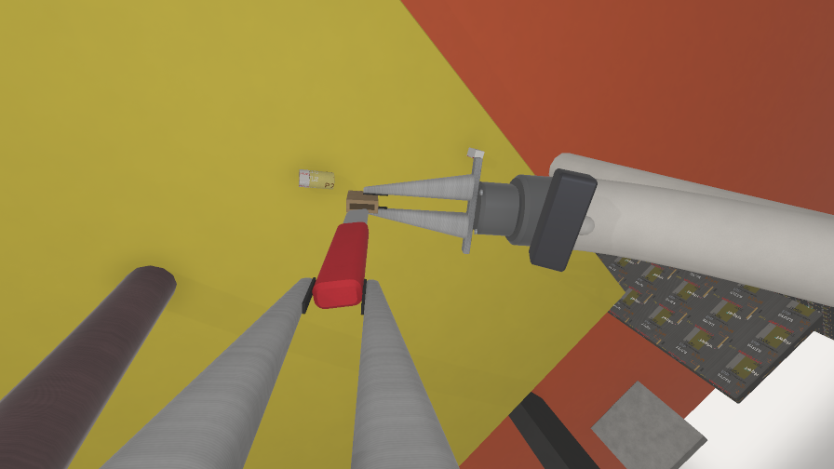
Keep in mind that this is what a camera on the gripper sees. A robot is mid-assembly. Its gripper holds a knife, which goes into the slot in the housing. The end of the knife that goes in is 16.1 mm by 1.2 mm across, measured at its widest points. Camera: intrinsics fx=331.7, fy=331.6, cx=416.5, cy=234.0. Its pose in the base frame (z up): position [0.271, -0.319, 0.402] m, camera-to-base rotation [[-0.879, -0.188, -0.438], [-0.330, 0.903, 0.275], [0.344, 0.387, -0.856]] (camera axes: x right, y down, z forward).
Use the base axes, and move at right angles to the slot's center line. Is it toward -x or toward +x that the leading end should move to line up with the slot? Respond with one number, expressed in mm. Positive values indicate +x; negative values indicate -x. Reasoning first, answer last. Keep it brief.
Move to the right ≈ 2.9 mm, along [-0.92, -0.33, 0.21]
Move toward the bottom of the picture ≈ 0.2 mm, along [-0.33, 0.94, 0.07]
x: 2.9 × -0.92 + 0.2 × -0.33 = -2.7 mm
Final answer: -2.7
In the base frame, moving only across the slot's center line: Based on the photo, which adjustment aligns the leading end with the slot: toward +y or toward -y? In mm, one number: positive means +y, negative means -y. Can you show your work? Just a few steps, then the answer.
Move to the right ≈ 2.9 mm, along [-0.92, -0.33, 0.21]
Move toward the bottom of the picture ≈ 0.2 mm, along [-0.33, 0.94, 0.07]
y: 2.9 × -0.33 + 0.2 × 0.94 = -0.8 mm
Final answer: -0.8
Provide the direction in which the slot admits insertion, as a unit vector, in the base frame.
[-0.22, 0.00, -0.98]
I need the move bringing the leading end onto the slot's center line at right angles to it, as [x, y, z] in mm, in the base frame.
[-2.7, -0.8, 0.6]
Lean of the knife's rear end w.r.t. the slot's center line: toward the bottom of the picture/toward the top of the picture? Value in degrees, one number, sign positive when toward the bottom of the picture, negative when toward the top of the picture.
-1
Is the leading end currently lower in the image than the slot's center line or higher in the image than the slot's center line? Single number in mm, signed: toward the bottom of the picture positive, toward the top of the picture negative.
-0.2
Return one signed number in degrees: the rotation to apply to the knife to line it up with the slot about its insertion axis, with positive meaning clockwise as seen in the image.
9
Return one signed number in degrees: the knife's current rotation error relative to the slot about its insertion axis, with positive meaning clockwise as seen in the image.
-9
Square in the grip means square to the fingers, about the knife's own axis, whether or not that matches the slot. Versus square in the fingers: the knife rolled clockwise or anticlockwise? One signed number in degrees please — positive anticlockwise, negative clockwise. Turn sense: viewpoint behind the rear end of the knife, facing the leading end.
9
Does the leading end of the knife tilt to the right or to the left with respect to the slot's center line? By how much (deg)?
Right, 2 deg
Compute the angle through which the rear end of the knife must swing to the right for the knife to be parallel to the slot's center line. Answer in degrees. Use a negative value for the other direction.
2
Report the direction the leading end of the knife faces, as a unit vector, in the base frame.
[-0.26, 0.00, -0.97]
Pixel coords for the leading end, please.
[358, 209]
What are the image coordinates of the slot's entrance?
[362, 206]
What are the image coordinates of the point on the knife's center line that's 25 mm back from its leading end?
[356, 218]
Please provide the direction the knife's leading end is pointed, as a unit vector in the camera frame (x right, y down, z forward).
[-0.11, -0.32, 0.94]
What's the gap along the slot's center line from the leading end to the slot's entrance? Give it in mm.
Unclear when looking along the axis: roughly 0 to 18 mm. A side view would settle it.
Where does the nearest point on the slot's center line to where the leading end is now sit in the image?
[362, 210]
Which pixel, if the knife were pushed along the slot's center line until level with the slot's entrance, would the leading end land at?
[358, 206]
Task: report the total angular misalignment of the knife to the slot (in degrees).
2 deg
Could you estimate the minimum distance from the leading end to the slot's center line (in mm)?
2.9 mm
